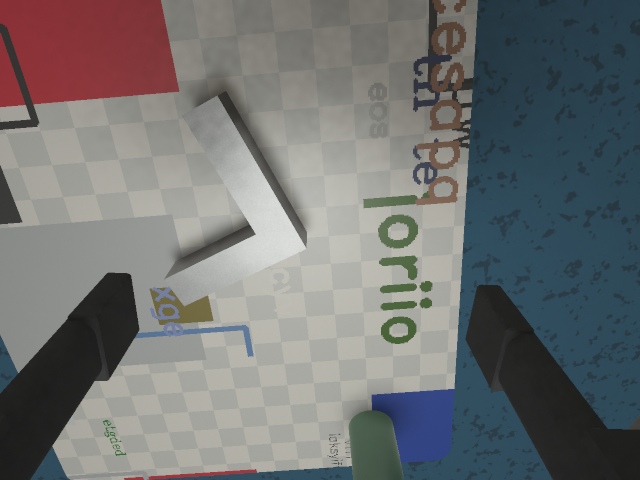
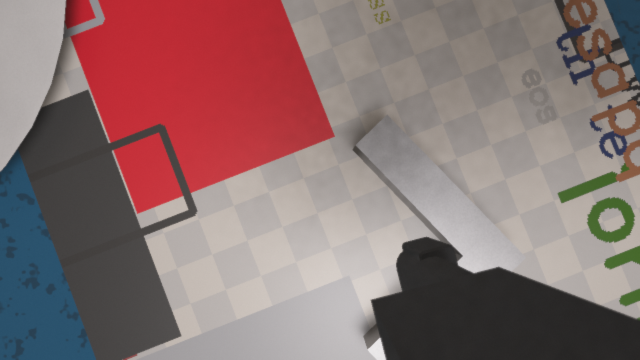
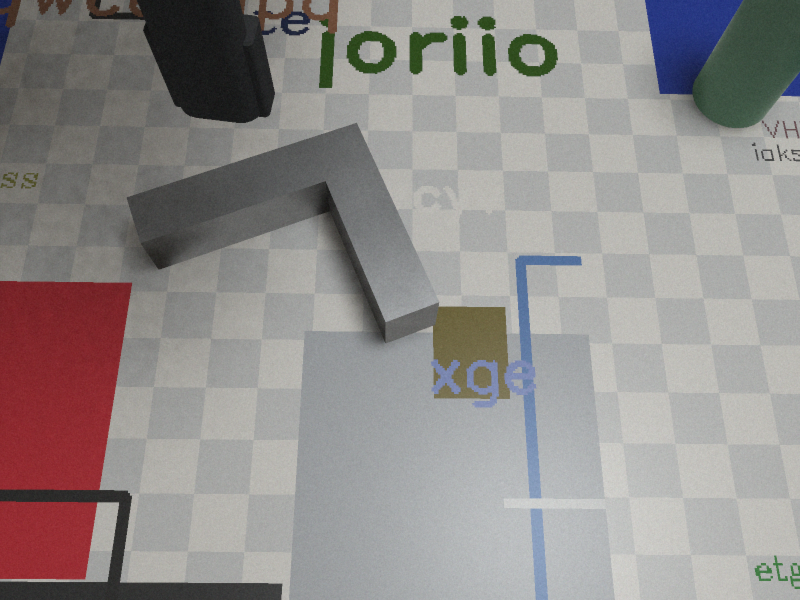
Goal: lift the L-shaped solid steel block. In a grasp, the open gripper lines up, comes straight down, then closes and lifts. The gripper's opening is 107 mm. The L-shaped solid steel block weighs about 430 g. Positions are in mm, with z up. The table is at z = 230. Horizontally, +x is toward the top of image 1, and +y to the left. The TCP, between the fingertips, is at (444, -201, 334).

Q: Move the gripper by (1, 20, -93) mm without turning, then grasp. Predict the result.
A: It's held firmly, and lifts cleanly.

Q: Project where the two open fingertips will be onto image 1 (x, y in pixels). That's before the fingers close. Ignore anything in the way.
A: (165, 203) and (373, 210)

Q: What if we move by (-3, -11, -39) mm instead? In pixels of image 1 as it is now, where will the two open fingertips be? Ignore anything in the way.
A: (200, 257) and (464, 266)

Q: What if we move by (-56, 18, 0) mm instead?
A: (114, 432) and (402, 439)
